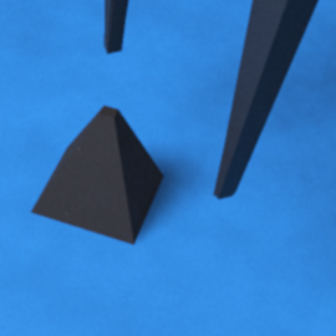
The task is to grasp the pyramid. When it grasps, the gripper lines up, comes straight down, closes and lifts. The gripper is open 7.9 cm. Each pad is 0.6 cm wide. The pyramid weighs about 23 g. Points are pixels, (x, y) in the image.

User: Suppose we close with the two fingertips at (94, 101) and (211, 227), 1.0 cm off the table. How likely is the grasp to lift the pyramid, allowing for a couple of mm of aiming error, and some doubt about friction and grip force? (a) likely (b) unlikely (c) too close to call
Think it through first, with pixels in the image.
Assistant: Way in: clear.
The fingers overlap it by 0.7 cm from their tips.
They meet a corner or a slope.
That's too steep for friction to hold.
Answer: b
